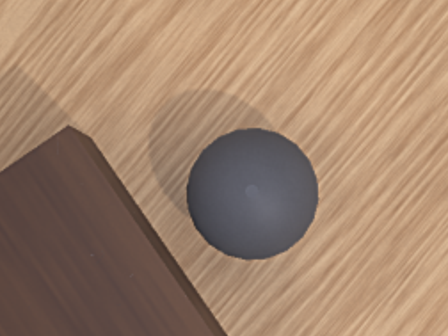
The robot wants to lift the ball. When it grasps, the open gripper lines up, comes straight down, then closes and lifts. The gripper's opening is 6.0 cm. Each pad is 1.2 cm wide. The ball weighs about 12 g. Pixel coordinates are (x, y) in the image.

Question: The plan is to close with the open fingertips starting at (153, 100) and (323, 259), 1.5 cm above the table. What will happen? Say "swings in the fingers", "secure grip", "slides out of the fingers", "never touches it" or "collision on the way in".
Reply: secure grip
